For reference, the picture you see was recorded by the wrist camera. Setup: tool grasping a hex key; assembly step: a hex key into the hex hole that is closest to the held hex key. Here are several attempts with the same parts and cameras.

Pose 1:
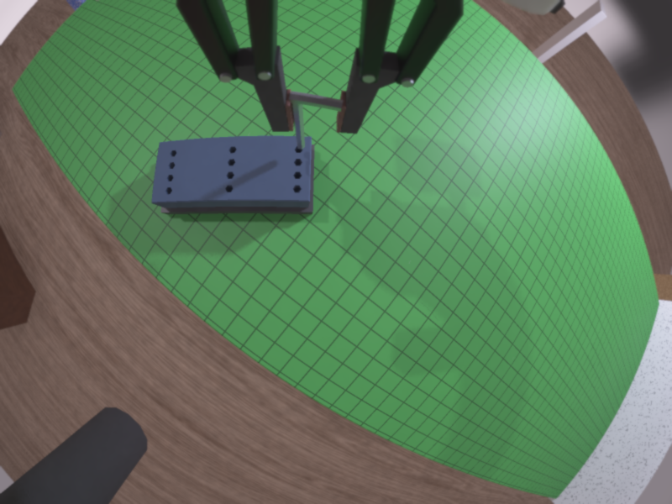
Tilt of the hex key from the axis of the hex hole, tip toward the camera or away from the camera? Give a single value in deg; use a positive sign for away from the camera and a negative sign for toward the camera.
0
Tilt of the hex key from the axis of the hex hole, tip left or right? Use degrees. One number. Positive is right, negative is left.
3
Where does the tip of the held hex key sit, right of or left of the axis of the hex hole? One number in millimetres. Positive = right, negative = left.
1.5
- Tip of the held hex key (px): [300, 145]
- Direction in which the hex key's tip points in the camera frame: [-0.05, 0.00, 1.00]

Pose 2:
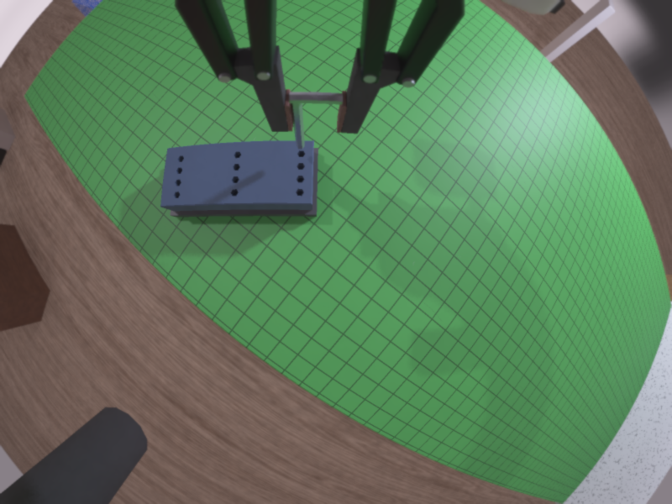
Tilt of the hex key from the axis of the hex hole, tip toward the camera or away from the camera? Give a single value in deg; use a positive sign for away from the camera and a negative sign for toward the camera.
0
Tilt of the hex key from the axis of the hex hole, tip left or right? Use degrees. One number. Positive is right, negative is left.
0
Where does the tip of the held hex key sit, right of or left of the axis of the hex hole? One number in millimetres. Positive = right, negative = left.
0.0
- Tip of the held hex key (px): [300, 145]
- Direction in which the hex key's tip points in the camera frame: [-0.05, 0.00, 1.00]

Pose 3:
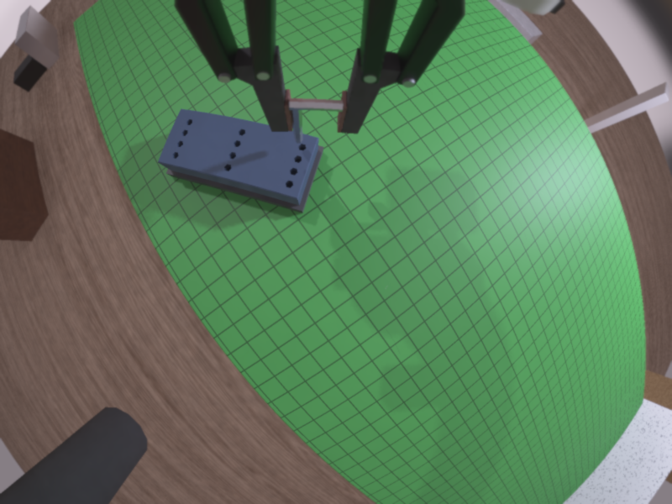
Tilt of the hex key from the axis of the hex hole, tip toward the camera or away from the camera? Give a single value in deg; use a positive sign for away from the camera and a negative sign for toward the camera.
8
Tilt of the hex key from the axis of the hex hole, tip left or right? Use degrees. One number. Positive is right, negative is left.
-1
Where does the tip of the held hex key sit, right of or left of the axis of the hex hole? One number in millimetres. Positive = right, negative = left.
-2.1
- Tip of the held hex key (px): [298, 139]
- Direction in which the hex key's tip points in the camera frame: [-0.07, -0.14, 0.99]

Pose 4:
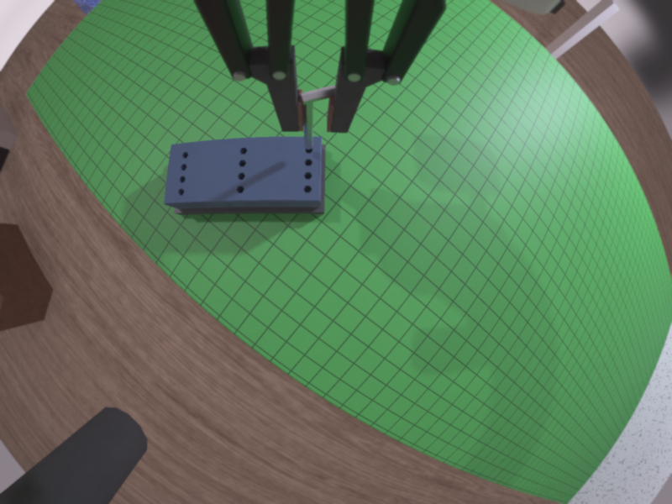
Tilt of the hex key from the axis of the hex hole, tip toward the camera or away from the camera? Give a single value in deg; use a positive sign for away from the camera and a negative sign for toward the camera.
0
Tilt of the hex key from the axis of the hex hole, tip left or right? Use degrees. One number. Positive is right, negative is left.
-1
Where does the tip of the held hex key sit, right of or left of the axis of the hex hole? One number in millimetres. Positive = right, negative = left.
0.0
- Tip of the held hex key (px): [308, 146]
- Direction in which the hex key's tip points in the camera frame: [-0.05, 0.00, 1.00]
